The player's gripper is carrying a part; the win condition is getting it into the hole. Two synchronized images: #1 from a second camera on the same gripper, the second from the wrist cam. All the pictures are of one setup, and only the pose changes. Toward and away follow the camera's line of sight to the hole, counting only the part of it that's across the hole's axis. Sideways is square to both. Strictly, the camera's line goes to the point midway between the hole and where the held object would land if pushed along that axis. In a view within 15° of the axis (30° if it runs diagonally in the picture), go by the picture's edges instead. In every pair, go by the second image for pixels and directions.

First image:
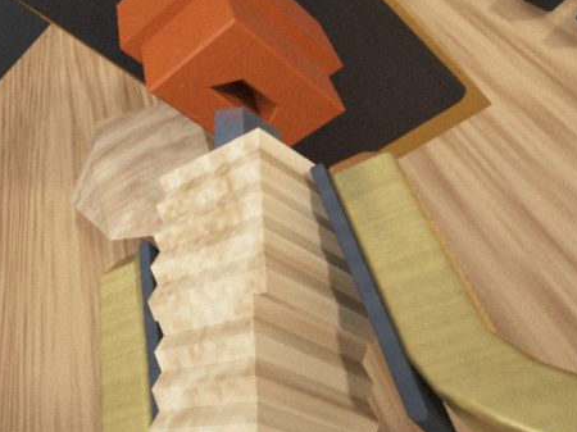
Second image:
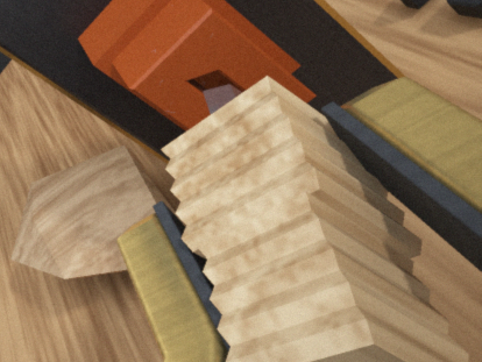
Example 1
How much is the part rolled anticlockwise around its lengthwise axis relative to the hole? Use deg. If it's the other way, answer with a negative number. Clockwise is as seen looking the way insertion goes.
3
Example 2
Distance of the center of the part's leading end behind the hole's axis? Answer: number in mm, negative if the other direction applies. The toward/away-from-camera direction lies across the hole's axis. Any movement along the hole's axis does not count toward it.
-2.3
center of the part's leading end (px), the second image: (237, 101)
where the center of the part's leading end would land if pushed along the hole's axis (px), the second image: (217, 81)

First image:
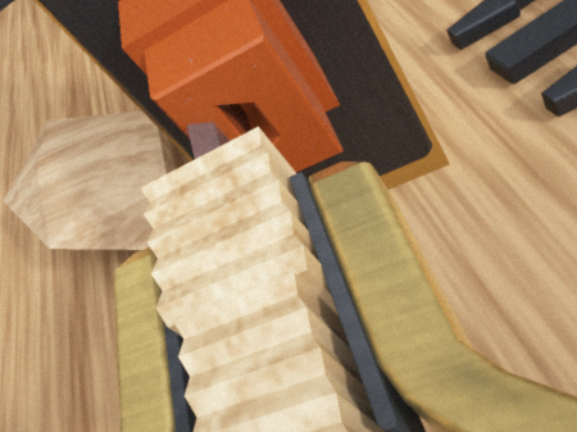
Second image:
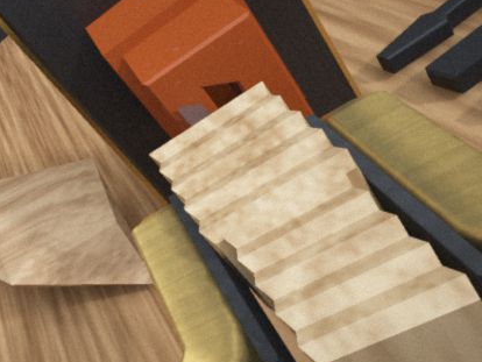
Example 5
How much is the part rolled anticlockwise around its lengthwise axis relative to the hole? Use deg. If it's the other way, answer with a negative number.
0
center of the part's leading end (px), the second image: (202, 124)
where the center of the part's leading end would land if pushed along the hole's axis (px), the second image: (201, 123)

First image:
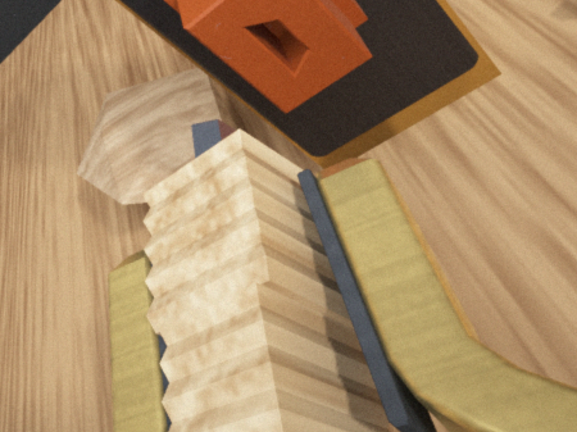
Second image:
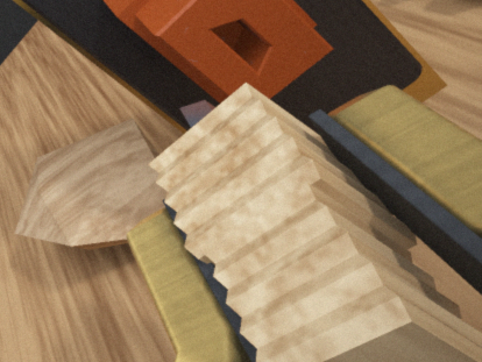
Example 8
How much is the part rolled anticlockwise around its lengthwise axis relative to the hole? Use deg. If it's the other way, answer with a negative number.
4
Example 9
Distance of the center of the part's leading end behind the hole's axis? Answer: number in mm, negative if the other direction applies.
-2.8
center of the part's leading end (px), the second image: (212, 117)
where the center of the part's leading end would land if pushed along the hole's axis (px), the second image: (179, 78)
